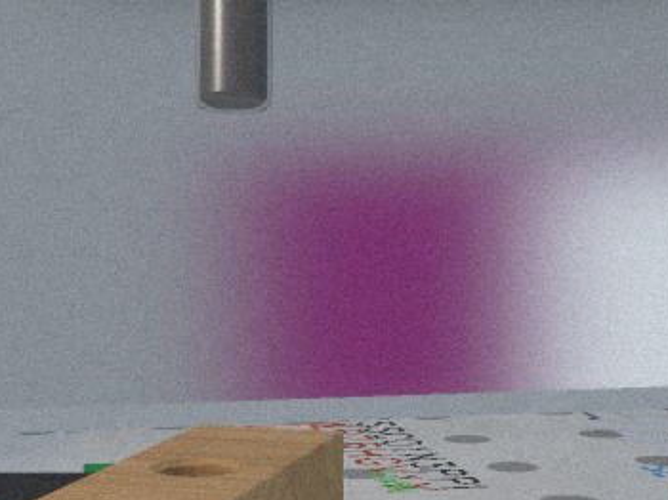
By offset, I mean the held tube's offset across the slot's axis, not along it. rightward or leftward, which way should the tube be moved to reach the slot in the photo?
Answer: leftward
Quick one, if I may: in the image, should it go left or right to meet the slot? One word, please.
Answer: left
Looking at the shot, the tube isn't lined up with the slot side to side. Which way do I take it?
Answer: Left
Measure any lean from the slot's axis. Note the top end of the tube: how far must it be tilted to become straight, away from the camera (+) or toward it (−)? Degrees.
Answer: -12°
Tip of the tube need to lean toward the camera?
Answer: No
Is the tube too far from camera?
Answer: Yes
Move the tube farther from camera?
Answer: No
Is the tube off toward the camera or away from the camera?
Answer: away from the camera
